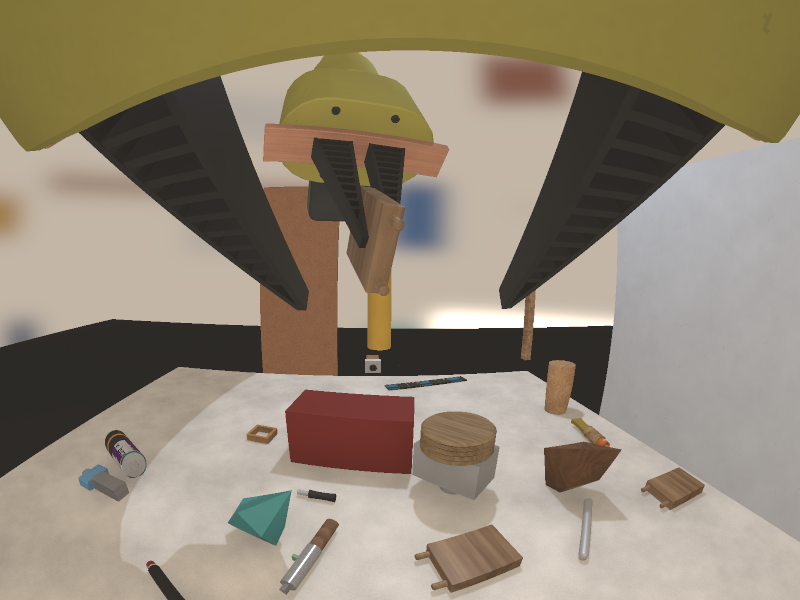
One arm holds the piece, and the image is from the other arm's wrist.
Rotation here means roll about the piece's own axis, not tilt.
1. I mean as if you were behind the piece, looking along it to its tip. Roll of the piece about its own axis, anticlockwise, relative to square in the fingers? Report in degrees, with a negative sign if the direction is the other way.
4
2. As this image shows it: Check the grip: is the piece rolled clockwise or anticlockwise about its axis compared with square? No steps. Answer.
clockwise
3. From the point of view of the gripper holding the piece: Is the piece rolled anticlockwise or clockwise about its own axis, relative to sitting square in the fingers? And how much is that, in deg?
anticlockwise, 4 degrees
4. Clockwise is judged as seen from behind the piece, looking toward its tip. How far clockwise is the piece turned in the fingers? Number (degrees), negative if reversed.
-4
